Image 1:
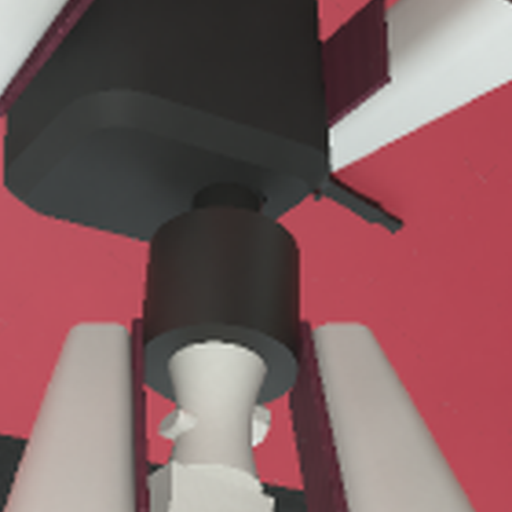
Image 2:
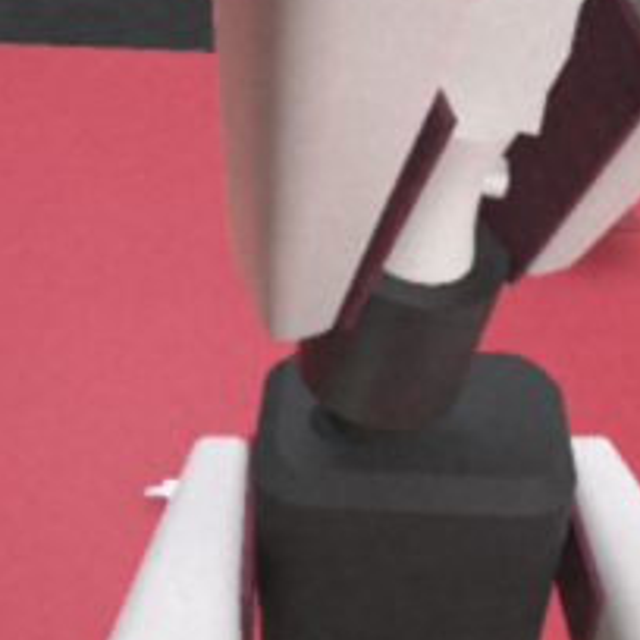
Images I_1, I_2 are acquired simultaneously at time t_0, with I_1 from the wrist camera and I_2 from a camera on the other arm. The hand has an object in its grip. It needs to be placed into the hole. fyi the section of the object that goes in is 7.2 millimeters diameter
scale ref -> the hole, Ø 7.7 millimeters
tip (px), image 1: (226, 204)
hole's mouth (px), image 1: (229, 201)
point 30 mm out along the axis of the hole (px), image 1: (243, 475)
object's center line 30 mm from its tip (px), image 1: (212, 458)
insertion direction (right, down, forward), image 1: [-0.01, -0.93, 0.38]
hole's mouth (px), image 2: (347, 419)
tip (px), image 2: (362, 418)
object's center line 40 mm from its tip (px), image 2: (490, 10)
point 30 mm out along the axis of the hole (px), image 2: (357, 119)
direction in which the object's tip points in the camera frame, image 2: [-0.17, 0.64, 0.75]
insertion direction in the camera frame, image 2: [0.00, 0.74, 0.68]
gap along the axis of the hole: 1 mm
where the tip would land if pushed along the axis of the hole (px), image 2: (362, 429)
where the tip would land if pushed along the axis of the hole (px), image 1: (226, 192)
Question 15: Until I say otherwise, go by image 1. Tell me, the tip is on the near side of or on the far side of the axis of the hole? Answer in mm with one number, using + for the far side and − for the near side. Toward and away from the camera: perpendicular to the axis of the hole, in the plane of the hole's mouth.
-2
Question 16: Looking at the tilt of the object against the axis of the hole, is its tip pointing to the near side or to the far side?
far side
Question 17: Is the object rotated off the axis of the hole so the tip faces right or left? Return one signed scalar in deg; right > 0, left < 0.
5
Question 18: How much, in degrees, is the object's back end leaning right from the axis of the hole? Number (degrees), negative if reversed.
-5
